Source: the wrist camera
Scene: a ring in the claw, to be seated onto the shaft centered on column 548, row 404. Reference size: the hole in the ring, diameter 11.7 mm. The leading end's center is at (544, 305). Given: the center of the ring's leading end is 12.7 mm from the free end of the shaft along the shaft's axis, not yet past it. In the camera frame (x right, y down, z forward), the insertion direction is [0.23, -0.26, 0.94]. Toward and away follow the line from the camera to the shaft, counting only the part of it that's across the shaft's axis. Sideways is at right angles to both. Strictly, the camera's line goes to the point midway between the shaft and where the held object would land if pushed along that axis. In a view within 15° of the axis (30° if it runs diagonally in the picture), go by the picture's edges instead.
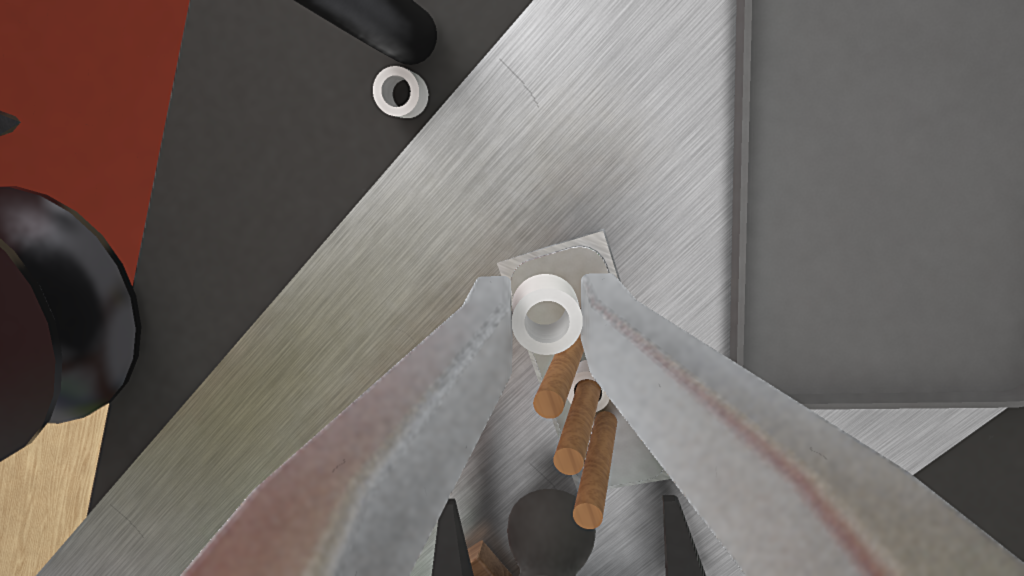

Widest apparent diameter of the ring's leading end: 66 px
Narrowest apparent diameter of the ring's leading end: 61 px
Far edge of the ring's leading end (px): (531, 333)
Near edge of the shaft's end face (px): (554, 392)
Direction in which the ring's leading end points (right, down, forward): [-0.01, -0.30, 0.95]
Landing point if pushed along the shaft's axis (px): (552, 292)
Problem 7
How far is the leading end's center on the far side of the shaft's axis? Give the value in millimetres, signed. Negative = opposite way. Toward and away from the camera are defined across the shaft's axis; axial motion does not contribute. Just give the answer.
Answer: -34
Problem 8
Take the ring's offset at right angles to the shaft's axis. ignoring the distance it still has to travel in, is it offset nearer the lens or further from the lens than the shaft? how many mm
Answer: nearer the lens, 34 mm
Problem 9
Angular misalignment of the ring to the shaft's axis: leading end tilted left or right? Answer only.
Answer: Left
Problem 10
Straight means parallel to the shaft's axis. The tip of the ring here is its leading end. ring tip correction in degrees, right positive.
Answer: 13
